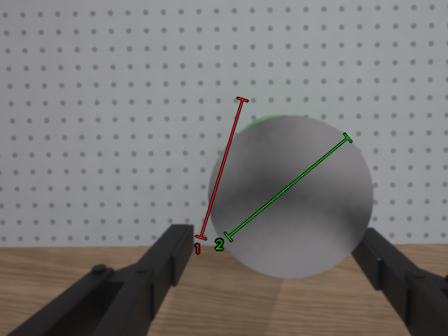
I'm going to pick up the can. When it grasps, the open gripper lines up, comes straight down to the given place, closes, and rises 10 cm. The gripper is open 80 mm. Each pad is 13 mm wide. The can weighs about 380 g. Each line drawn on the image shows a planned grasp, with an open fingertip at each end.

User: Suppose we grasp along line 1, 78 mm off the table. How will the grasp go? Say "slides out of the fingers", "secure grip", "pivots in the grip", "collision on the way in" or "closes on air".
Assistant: slides out of the fingers
